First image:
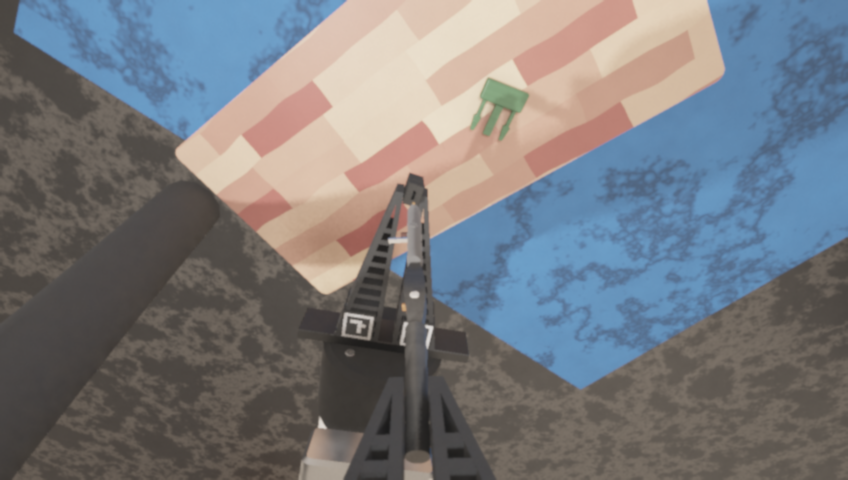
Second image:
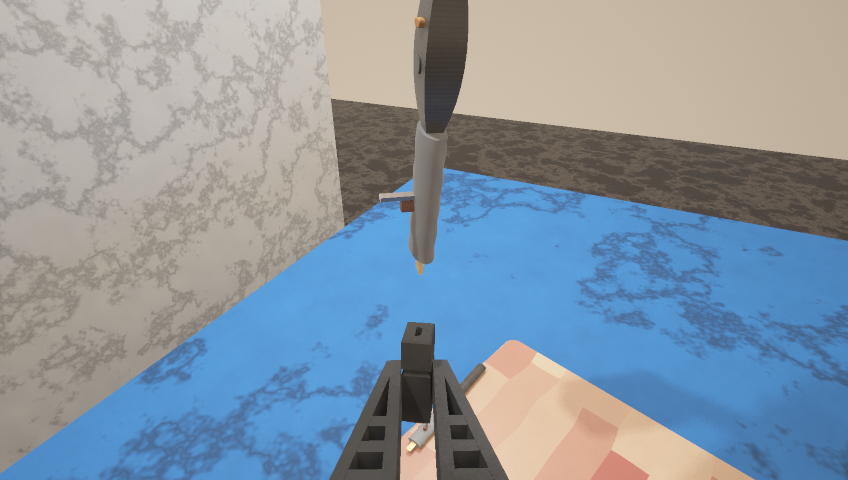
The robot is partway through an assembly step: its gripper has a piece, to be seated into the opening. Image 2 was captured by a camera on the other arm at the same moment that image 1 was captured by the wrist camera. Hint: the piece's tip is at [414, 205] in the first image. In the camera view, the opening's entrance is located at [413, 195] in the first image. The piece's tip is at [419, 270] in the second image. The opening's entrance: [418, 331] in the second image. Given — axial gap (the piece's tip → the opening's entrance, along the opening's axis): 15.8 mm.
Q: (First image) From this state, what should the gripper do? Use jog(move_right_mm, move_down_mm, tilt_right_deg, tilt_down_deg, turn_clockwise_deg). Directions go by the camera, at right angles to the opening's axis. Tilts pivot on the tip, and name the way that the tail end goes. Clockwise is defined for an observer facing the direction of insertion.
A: jog(0.0, 0.0, 0, -21, 22)
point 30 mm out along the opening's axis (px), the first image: [414, 216]
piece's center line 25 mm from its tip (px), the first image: [414, 248]
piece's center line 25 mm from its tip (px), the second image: [427, 173]
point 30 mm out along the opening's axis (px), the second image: [419, 210]
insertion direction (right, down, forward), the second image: [0.00, 0.96, 0.29]
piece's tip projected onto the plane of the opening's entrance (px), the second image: [418, 331]
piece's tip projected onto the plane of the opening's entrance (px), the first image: [413, 195]

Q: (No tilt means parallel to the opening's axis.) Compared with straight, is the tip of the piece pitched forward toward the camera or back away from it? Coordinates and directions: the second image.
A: The tip is pitched back away from the camera.

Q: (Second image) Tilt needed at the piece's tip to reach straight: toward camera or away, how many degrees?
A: Toward, 21°
